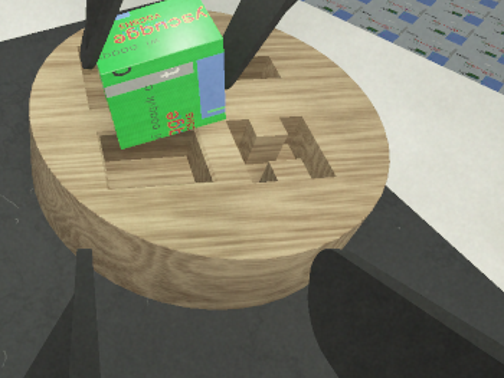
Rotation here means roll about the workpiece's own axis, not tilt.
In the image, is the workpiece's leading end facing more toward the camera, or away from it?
away
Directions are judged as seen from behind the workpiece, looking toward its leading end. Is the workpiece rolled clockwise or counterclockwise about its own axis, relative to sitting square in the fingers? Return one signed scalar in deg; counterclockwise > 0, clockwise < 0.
3
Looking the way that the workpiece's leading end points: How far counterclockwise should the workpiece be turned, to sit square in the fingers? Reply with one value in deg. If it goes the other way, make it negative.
-3
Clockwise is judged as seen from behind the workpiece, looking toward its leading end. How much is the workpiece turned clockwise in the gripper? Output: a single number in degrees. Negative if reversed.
-3
